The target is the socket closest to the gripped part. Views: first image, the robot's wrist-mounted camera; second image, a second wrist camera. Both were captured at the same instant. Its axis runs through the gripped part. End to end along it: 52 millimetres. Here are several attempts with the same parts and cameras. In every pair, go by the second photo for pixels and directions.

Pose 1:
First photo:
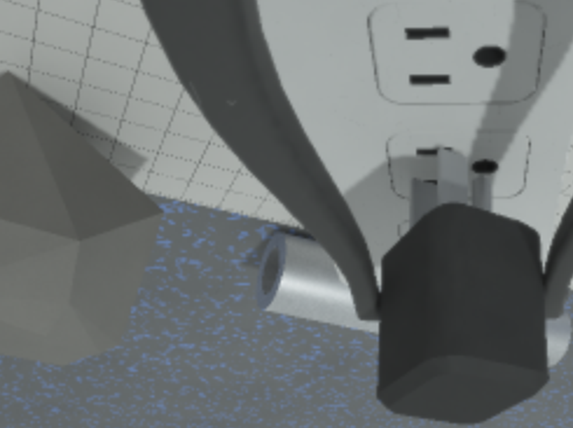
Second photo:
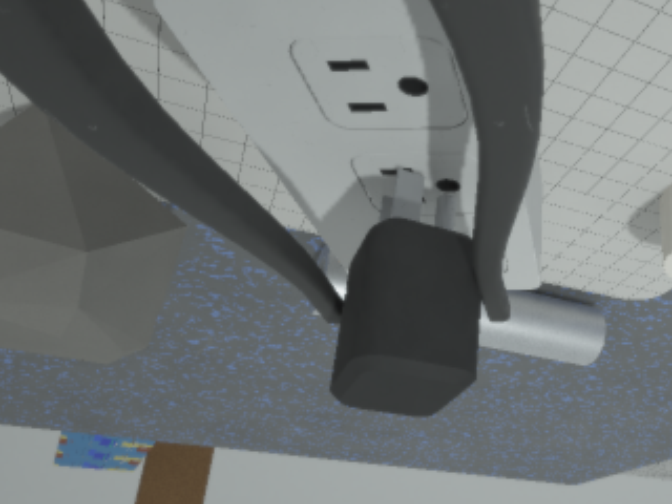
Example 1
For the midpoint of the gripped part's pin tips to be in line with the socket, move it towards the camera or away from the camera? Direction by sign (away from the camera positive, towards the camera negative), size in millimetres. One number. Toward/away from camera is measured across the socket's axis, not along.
0.0

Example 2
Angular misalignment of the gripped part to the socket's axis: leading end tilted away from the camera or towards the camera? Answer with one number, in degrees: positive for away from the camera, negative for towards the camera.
2

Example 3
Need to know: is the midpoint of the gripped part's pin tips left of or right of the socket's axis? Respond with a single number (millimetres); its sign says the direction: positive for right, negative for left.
0.0
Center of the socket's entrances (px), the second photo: (424, 186)
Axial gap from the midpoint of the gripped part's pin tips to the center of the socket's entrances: 1.7 mm

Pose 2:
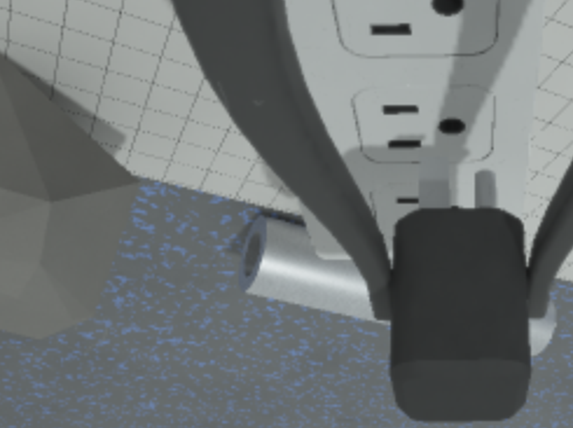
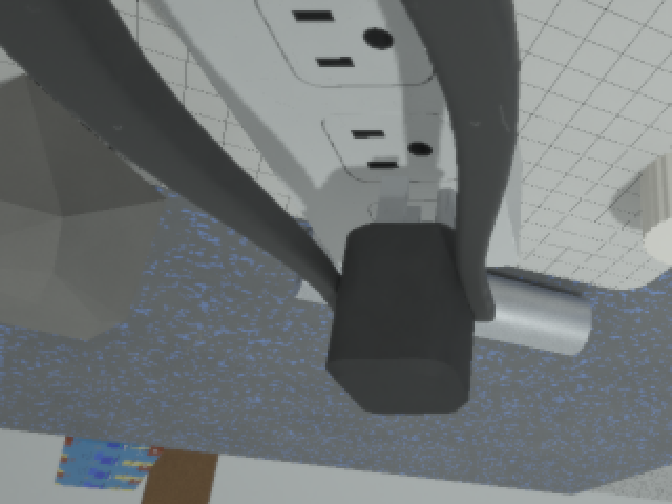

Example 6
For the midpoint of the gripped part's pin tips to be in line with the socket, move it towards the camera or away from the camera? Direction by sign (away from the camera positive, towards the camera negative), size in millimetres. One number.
-0.4

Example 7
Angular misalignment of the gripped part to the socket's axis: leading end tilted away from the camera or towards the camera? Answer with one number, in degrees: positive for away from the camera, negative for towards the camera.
1

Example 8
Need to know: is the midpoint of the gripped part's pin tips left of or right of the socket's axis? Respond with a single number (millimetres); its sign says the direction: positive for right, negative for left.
7.6
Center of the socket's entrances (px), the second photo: (396, 149)
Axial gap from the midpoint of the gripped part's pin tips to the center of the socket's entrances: 10.9 mm

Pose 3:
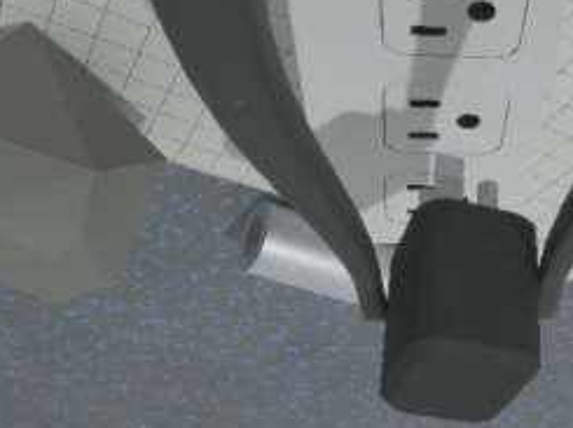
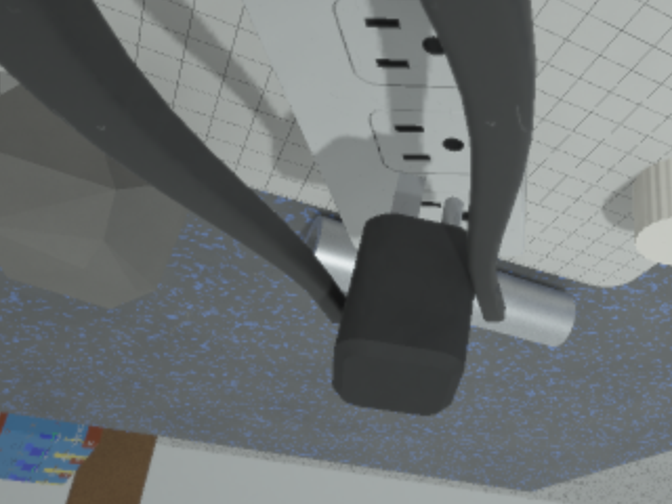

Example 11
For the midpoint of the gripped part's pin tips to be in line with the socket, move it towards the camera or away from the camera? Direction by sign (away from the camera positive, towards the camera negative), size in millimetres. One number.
11.5

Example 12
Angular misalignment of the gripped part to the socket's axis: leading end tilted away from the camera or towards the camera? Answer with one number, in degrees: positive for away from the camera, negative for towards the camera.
5

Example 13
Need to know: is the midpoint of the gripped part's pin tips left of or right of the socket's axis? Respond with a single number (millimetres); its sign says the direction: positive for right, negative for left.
1.3
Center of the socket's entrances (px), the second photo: (431, 144)
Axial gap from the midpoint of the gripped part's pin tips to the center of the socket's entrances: 24.7 mm

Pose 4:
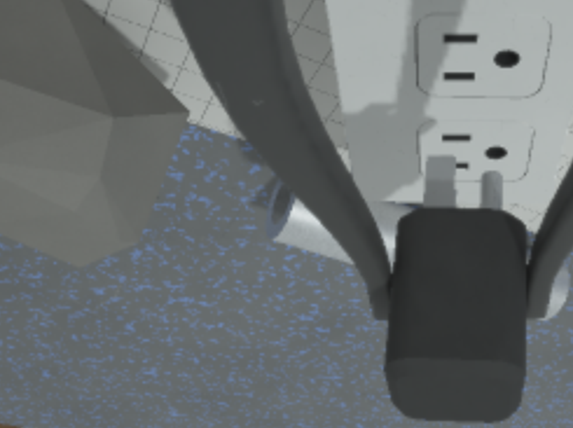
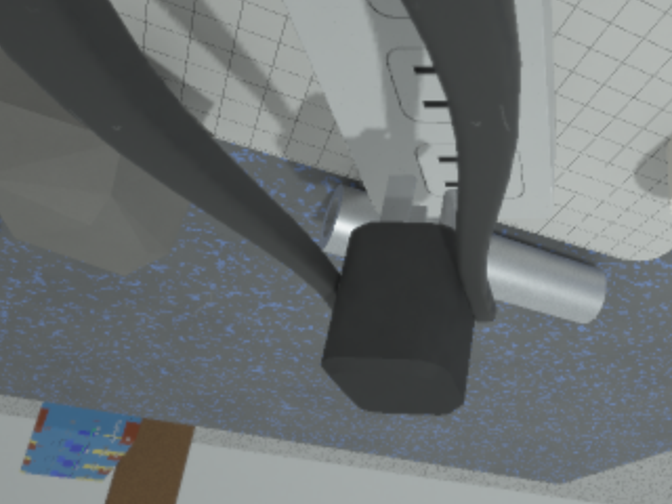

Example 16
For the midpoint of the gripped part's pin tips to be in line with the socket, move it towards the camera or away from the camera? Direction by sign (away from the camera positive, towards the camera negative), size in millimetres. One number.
-4.8

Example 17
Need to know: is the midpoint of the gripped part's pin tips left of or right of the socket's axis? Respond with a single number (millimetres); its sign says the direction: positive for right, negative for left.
-2.7
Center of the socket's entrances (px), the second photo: (453, 88)
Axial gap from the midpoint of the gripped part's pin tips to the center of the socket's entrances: 29.6 mm
